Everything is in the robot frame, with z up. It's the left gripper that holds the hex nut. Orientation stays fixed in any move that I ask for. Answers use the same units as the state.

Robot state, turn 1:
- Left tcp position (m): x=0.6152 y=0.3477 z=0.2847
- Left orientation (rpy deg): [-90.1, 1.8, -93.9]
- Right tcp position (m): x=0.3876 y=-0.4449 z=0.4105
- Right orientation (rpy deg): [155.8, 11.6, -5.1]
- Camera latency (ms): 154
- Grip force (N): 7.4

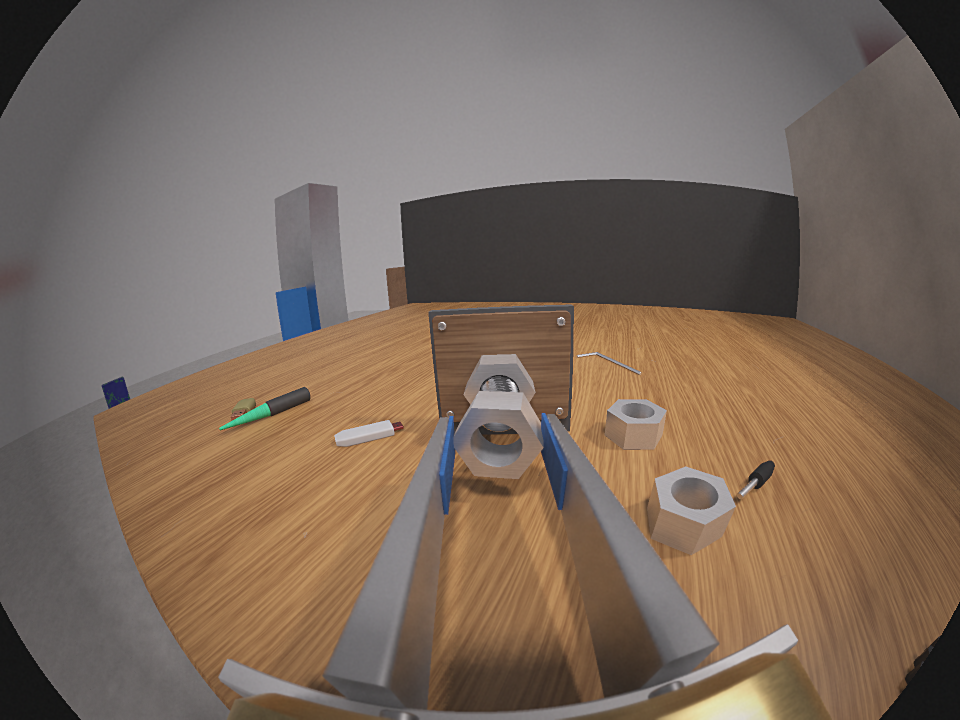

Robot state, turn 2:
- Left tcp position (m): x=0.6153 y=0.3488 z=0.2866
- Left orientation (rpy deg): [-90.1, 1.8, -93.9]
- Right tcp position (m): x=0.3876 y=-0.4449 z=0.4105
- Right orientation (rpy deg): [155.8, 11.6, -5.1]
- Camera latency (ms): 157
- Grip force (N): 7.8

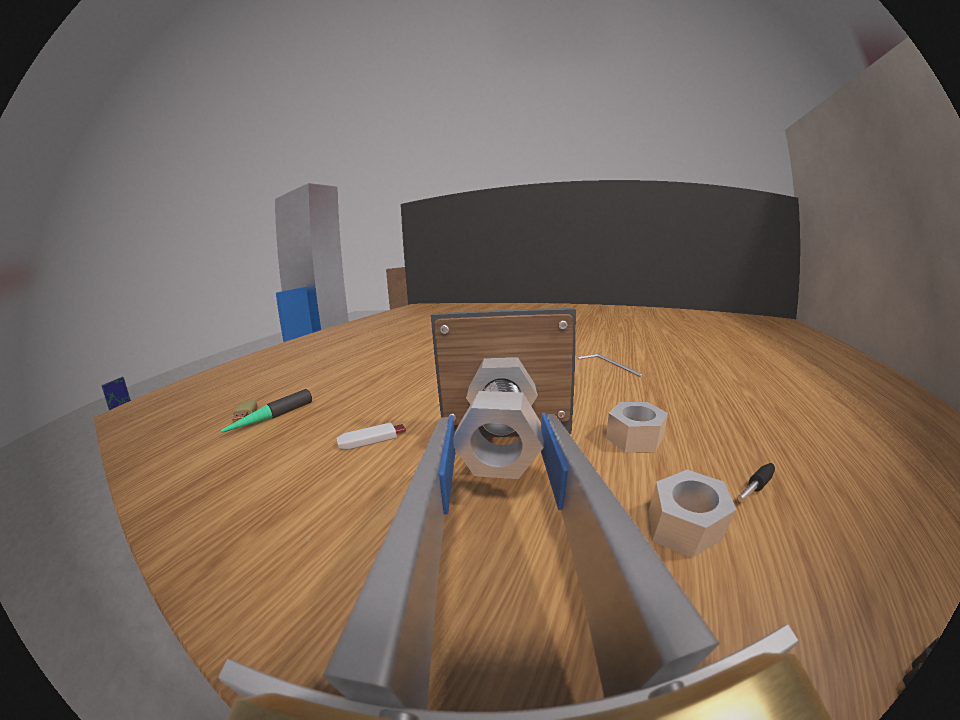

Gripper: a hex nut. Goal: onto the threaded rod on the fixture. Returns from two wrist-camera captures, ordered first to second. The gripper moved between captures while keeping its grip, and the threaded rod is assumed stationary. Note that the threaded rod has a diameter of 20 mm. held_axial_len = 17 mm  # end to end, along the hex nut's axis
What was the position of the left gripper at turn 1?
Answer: x=0.6152 y=0.3477 z=0.2847
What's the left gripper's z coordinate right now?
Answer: 0.2866
